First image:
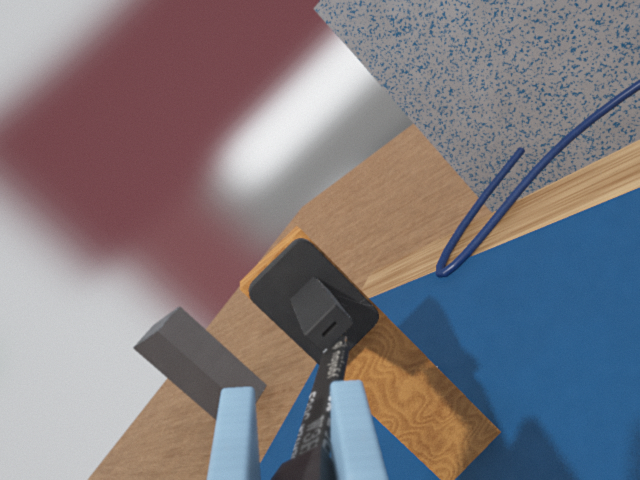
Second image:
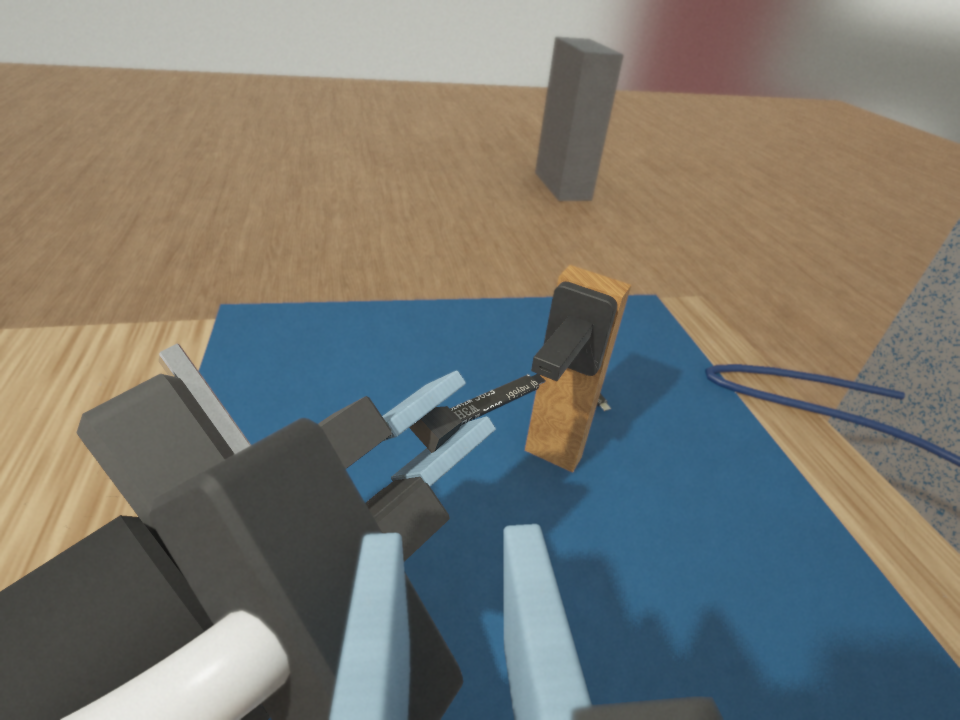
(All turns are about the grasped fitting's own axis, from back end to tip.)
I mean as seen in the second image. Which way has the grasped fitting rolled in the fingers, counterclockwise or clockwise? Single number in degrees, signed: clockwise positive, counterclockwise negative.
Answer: -32
